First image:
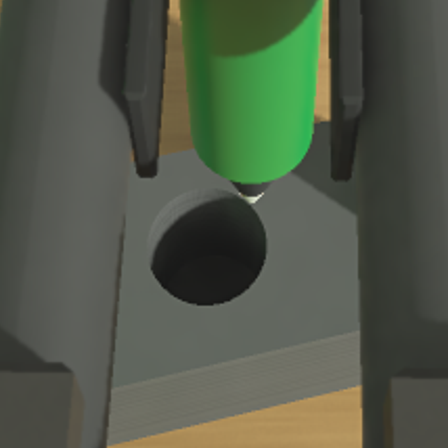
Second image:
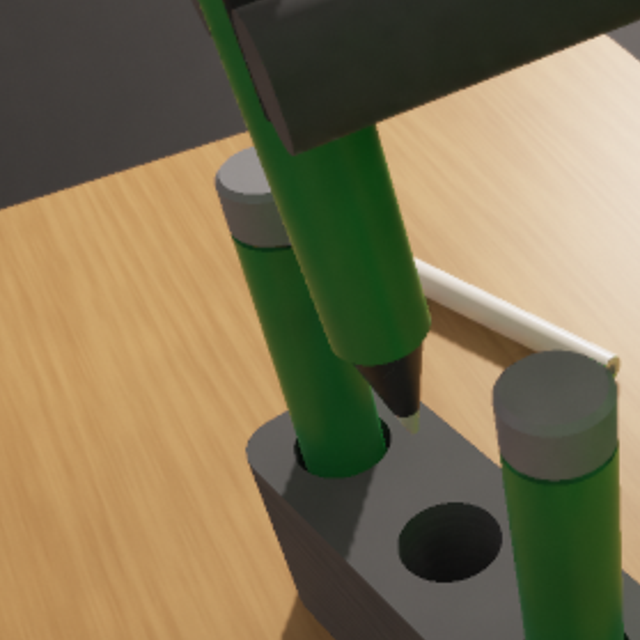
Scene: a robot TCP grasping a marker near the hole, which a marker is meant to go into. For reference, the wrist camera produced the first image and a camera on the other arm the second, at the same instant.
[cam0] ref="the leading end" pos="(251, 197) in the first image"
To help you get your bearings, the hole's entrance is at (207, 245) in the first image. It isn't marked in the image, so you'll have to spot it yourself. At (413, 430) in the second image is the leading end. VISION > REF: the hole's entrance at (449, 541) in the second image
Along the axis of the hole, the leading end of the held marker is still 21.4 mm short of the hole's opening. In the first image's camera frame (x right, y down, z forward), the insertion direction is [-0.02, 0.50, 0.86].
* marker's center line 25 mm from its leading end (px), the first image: (251, 116)
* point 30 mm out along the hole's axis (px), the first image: (200, 179)
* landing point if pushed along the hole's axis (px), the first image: (252, 243)
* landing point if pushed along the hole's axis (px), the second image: (432, 516)

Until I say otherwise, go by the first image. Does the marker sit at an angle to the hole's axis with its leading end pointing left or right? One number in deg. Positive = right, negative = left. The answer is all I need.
0

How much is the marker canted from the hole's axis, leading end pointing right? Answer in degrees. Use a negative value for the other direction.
0

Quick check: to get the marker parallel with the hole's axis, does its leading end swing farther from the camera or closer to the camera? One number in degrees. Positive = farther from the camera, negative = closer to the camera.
5
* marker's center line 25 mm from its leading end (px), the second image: (375, 314)

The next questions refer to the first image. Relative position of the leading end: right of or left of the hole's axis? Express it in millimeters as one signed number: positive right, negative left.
7

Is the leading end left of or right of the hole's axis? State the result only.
right
